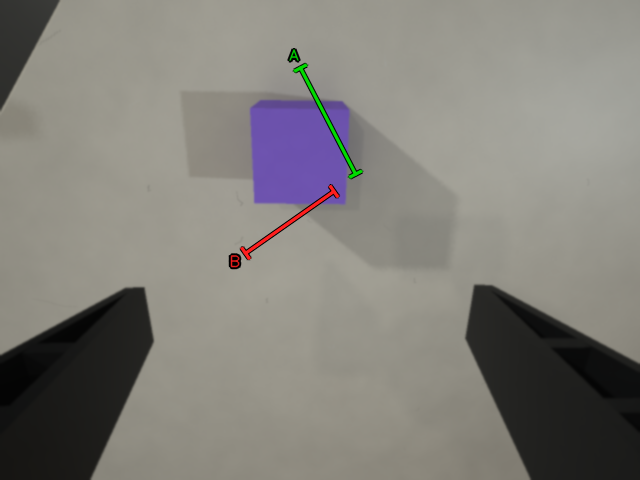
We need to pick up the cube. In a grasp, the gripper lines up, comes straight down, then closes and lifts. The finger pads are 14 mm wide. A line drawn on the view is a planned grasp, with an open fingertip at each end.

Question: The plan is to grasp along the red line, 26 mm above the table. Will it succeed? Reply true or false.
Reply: false
